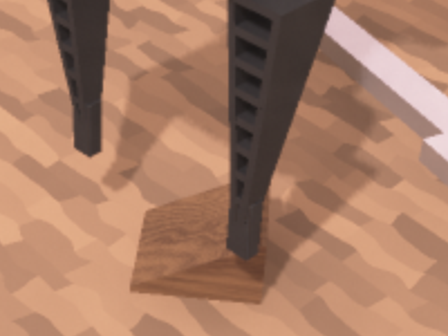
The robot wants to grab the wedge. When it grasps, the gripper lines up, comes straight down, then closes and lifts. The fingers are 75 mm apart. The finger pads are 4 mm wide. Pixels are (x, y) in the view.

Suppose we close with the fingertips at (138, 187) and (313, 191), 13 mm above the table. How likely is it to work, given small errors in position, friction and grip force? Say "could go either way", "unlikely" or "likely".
unlikely
